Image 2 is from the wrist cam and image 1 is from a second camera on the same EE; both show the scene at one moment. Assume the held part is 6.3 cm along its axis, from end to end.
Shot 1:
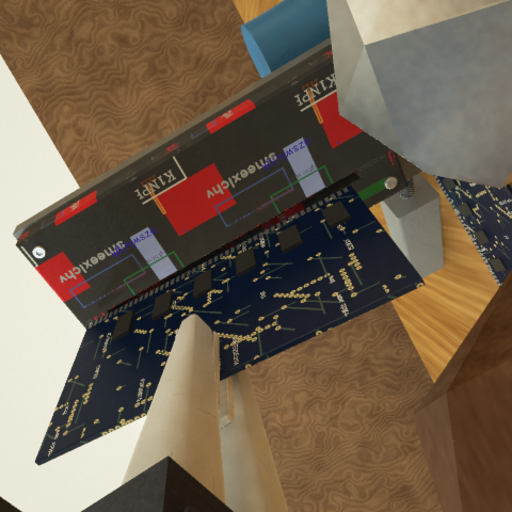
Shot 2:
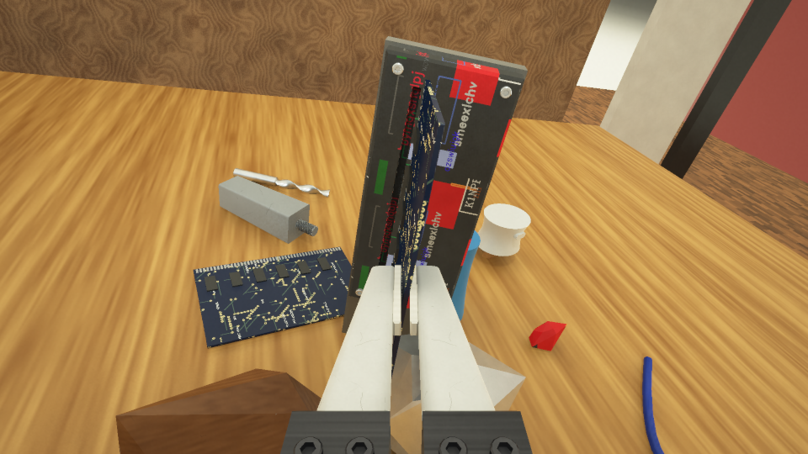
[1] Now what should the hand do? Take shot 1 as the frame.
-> Swing the held part's rear end 7° right and 4° away from the camera, pivoting on its leading end. Shift the held part 7.1 mm right and 3.4 mm away from the camera. Then slide it straight in.

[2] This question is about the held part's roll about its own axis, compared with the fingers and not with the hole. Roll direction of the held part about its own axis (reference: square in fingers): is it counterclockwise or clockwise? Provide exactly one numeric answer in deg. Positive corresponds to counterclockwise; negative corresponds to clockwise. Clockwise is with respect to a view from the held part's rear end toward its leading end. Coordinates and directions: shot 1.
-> -9
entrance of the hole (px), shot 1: (230, 246)
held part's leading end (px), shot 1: (212, 260)
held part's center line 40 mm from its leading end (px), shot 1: (212, 326)
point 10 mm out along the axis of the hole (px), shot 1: (235, 259)
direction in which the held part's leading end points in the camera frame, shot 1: [0.00, -0.46, 0.89]
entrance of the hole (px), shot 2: (394, 199)
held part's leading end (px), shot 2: (405, 202)
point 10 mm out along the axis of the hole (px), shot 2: (391, 210)
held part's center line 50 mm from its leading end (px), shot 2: (405, 271)
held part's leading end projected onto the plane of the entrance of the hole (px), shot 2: (408, 188)
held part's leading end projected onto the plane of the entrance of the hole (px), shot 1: (207, 245)

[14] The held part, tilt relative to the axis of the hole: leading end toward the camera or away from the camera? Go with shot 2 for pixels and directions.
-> away

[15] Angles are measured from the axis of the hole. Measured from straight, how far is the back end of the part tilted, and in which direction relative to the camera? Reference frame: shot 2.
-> 6°, toward the camera
